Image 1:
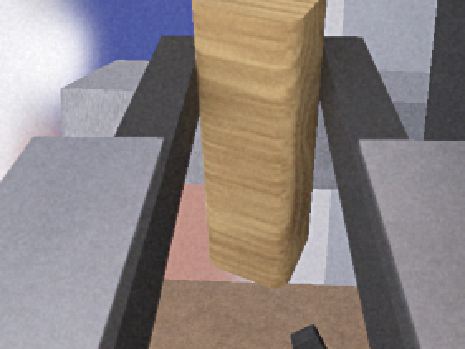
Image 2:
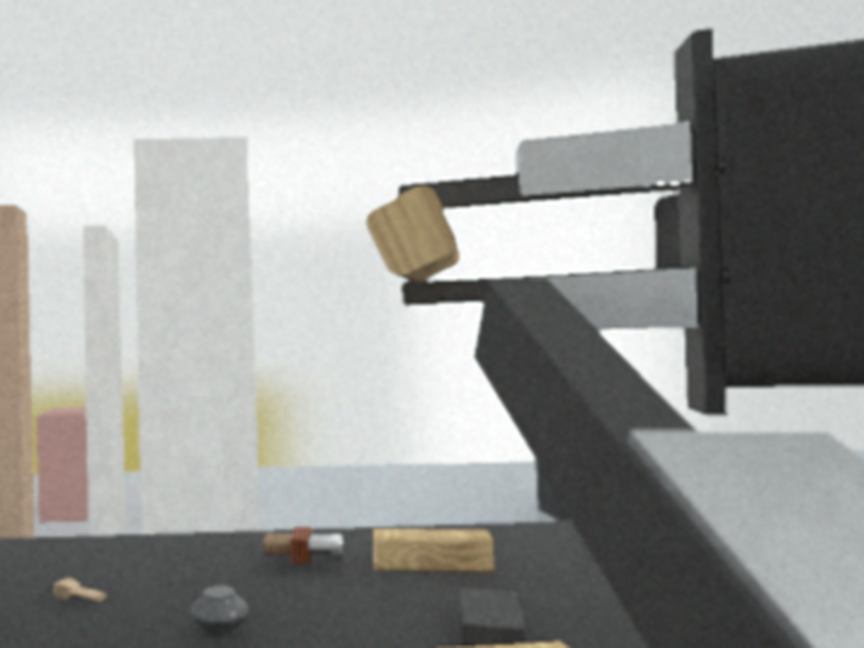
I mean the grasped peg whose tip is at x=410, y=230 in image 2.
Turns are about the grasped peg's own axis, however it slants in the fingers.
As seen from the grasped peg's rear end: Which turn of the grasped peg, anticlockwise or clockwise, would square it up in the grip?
anticlockwise

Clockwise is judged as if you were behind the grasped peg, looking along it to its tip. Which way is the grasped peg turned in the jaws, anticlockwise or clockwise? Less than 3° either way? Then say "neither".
clockwise
